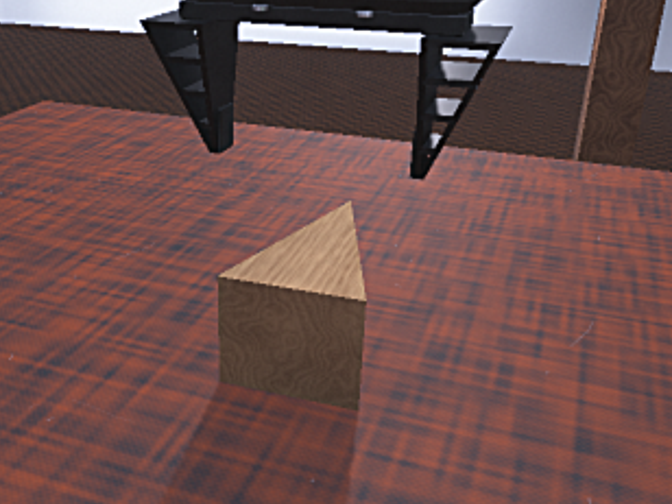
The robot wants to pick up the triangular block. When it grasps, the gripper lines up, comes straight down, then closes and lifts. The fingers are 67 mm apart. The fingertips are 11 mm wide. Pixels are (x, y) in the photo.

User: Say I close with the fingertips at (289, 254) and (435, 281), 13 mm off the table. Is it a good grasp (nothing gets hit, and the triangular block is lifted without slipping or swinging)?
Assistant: Yes.
